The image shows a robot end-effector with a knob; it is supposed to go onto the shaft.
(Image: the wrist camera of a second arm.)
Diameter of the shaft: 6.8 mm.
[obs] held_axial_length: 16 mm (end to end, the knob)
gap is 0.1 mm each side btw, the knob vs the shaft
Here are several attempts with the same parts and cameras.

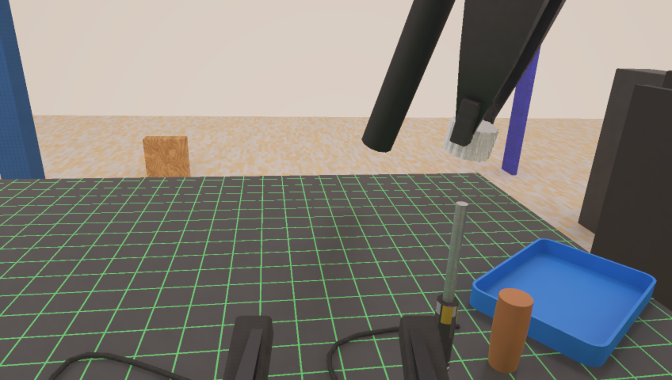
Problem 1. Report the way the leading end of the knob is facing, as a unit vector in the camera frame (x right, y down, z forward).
[-0.16, 0.87, 0.48]

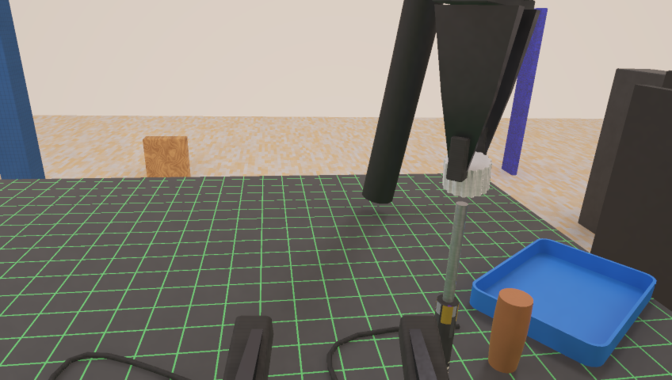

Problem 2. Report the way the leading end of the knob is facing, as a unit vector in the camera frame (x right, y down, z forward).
[0.07, 0.86, 0.50]

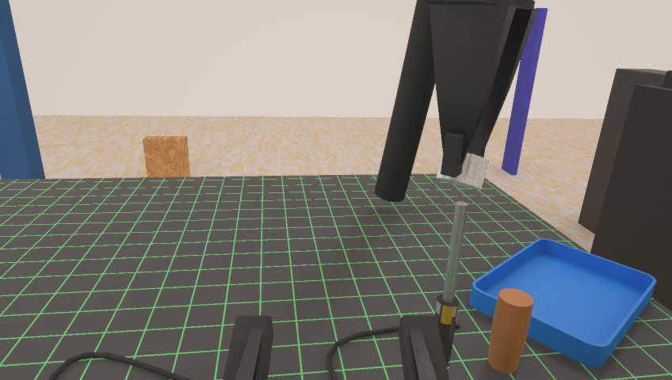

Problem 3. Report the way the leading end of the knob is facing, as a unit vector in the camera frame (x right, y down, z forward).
[-0.27, 0.96, 0.00]

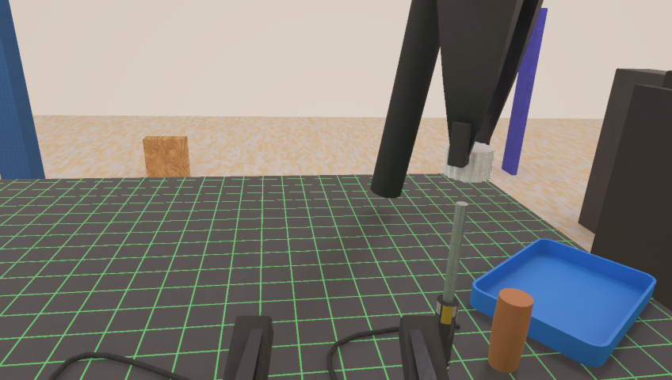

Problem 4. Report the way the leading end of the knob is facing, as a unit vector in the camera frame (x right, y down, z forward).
[-0.04, 0.94, 0.35]

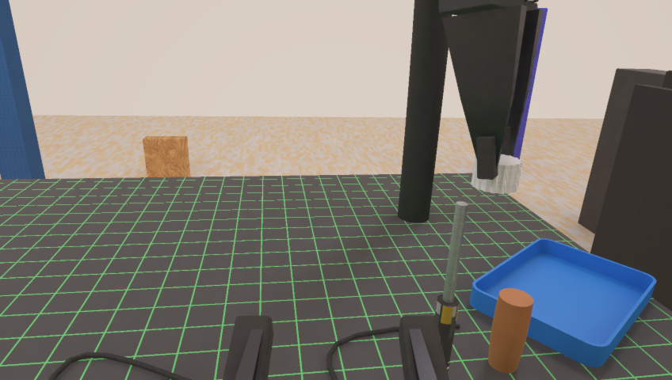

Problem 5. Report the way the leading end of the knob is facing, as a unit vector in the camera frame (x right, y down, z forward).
[-0.03, 0.94, 0.34]
